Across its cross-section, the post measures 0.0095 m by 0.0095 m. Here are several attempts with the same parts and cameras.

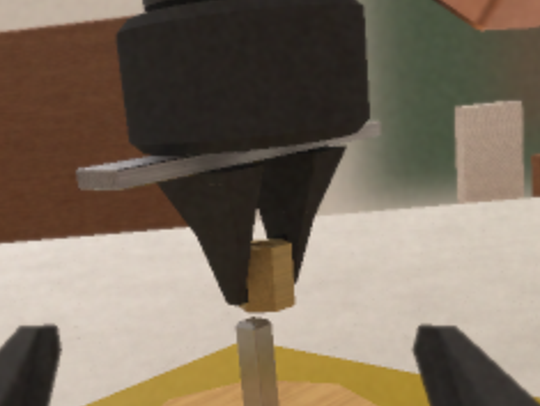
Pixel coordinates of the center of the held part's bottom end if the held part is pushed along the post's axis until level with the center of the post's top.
[266, 313]

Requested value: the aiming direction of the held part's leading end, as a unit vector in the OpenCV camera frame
[0.08, 0.98, 0.18]

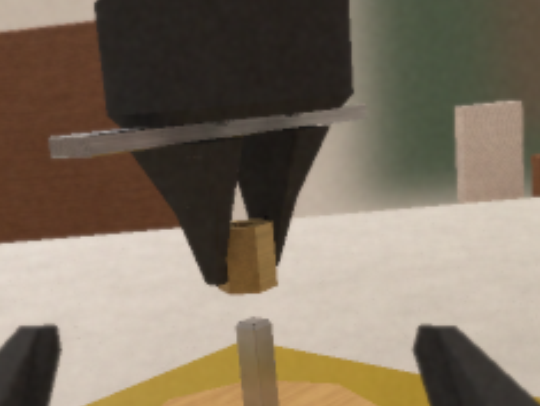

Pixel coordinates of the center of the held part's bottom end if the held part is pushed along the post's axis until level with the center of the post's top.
[250, 319]

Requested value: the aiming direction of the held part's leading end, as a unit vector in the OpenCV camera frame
[0.10, 0.98, 0.19]

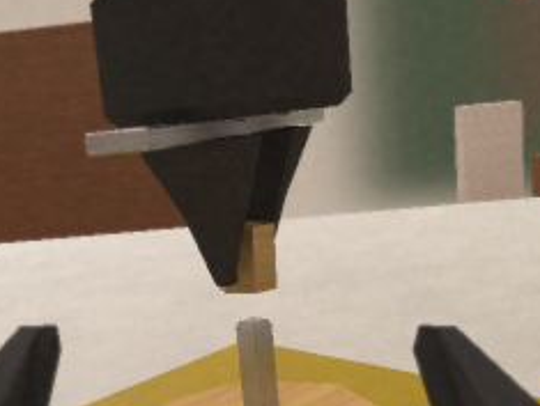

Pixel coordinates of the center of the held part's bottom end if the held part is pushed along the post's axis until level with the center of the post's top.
[250, 321]

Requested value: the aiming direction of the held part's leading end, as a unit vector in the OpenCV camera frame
[0.06, 0.99, 0.15]

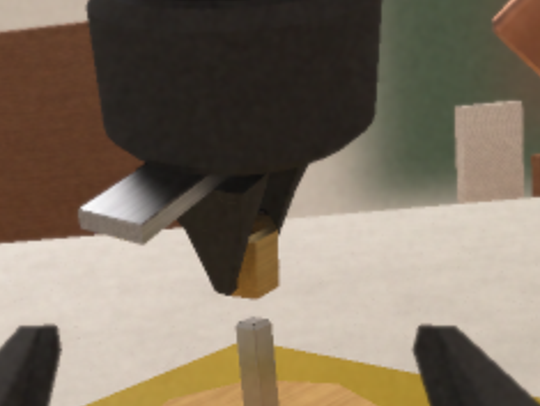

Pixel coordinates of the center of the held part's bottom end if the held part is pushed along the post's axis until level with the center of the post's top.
[252, 319]

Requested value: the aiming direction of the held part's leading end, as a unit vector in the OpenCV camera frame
[0.06, 0.85, 0.53]
